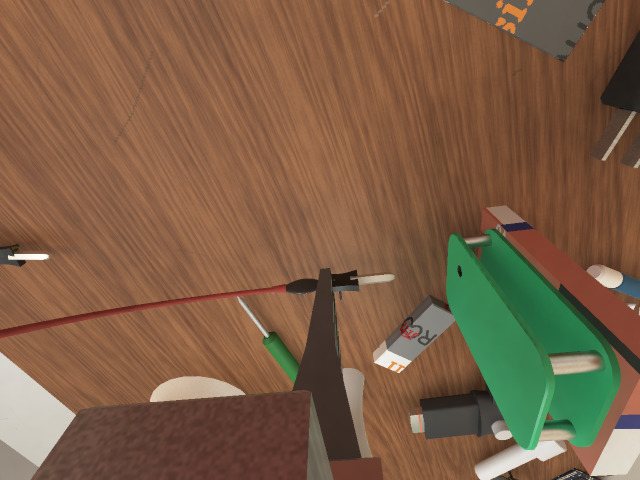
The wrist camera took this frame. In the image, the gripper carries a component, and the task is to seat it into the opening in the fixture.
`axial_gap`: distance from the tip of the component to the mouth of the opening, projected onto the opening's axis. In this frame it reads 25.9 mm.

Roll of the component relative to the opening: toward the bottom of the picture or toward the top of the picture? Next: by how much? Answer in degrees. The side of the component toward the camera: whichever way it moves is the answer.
Can't tell exactly from this view: somewhere between 29 deg up and 17 deg down. A closer look or another angle would help.
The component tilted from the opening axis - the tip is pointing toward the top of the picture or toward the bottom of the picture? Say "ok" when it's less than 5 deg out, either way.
ok
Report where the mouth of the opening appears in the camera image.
(459, 271)
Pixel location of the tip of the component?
(394, 276)
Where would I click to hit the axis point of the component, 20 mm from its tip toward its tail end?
(344, 281)
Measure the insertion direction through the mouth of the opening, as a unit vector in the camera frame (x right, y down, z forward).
[0.99, -0.12, -0.09]
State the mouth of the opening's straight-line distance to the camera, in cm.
14.0 cm
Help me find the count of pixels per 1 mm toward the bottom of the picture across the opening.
2.5
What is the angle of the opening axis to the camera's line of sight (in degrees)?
73
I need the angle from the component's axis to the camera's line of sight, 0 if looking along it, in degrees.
83
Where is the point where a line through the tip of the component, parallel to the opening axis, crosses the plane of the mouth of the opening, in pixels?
(460, 269)
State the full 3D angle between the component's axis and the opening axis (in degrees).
0
